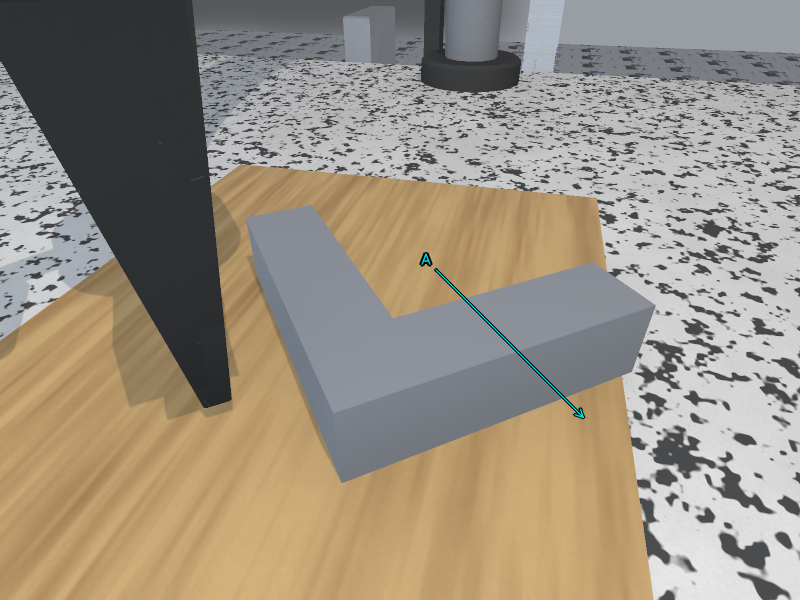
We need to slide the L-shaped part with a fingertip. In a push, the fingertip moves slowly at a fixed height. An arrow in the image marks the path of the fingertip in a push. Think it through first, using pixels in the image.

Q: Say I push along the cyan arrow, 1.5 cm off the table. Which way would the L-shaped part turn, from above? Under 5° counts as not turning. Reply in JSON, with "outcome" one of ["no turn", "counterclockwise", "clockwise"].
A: Center of mass: [398, 326]
Path: [436, 269] to [583, 417]
Looking along the push, its line passes 2.4 cm left of the center of mass.
Pushing on the left turns it clockwise.
Answer: {"outcome": "clockwise"}
